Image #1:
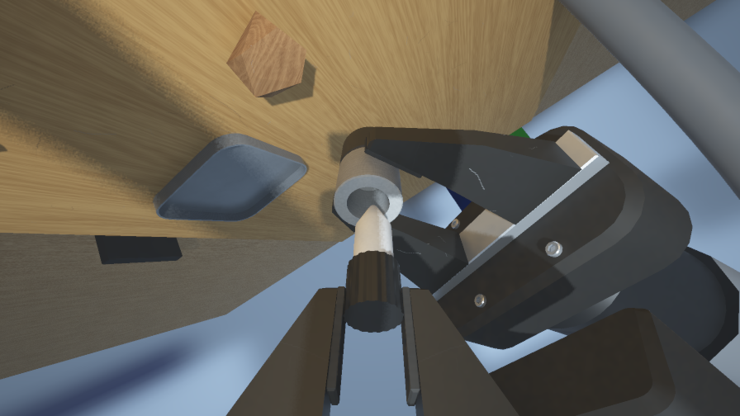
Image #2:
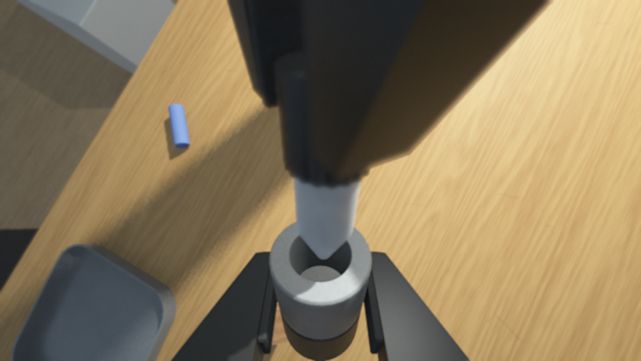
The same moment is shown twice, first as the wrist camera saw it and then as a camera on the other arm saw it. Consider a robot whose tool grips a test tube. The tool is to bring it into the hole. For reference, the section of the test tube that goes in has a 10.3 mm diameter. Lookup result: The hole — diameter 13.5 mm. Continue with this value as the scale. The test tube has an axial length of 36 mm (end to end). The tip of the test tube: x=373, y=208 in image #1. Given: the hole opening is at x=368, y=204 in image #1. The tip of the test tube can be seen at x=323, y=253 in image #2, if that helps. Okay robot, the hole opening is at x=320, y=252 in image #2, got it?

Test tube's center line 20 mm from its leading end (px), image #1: x=373, y=258
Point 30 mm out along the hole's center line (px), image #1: x=365, y=286
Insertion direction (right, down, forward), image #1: [0.01, -0.65, 0.76]
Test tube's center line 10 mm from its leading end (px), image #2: x=325, y=220
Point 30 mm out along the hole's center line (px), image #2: x=320, y=123
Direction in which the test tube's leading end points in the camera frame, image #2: [-0.02, 0.78, 0.63]
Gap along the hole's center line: 1.7 mm
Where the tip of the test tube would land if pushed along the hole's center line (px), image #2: x=323, y=258
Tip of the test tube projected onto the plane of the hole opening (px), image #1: x=373, y=204
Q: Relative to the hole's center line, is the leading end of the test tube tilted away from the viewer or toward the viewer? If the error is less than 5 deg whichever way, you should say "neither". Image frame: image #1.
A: neither
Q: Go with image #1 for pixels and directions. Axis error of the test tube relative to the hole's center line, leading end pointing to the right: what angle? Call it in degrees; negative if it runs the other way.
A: 0
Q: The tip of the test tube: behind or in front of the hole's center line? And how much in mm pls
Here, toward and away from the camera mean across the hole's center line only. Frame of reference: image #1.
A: 0.1 mm behind
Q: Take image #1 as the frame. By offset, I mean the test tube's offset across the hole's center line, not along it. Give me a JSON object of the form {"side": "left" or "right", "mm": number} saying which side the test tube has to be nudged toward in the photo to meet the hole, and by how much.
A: {"side": "left", "mm": 1.6}
